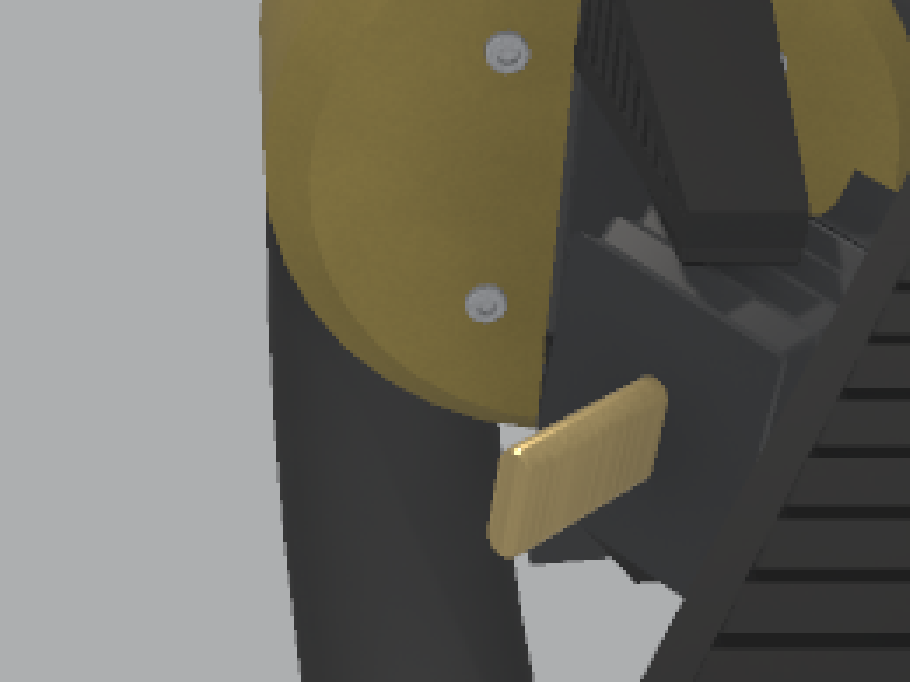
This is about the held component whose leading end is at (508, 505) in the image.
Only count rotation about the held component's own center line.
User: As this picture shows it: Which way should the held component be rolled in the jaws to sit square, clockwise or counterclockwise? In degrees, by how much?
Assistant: counterclockwise, 4°
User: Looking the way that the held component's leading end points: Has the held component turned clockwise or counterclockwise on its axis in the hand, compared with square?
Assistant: counterclockwise
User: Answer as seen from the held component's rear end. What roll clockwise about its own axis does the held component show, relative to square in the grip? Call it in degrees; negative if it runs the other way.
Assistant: -4
